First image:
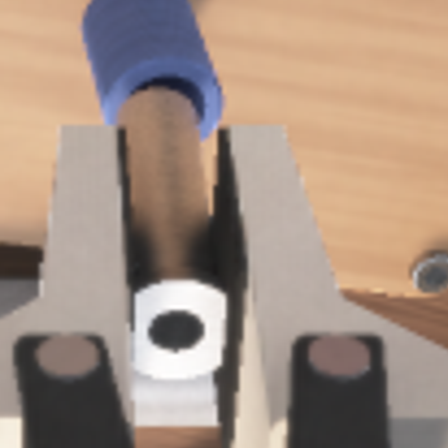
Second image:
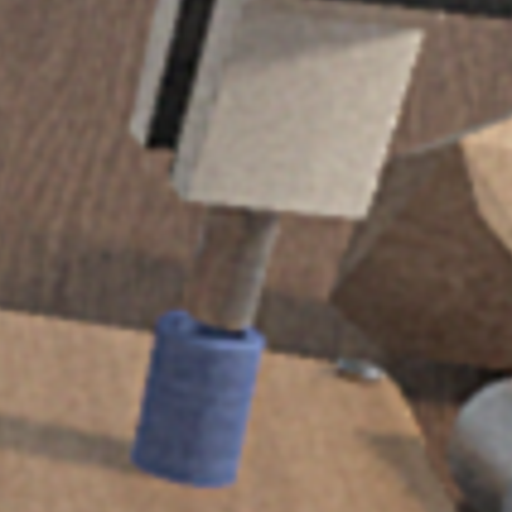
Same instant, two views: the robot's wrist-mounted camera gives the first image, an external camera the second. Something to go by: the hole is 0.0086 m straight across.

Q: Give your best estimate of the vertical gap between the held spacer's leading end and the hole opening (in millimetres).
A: 2.3 mm

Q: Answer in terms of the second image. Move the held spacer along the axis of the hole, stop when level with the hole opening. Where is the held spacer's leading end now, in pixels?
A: [213, 331]

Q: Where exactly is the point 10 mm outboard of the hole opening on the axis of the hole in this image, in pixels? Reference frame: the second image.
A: [226, 247]

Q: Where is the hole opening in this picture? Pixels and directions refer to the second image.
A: [210, 328]

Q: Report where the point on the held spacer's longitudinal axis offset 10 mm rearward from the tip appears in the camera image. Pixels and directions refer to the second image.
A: [237, 235]

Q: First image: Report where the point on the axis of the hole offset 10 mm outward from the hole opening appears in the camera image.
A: [181, 165]

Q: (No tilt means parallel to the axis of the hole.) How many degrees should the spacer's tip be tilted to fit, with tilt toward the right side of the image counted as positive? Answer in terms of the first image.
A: -6°

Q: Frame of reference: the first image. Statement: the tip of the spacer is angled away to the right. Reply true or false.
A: true

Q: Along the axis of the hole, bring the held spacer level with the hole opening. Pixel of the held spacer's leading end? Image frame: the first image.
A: [152, 110]

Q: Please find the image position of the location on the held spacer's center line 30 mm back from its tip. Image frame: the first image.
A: [174, 313]

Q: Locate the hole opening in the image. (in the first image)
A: [164, 110]

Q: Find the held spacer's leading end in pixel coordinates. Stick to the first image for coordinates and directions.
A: [156, 122]

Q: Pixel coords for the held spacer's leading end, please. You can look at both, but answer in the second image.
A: [217, 313]

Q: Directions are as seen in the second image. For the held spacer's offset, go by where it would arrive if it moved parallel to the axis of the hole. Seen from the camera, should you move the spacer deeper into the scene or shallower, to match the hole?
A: Deeper
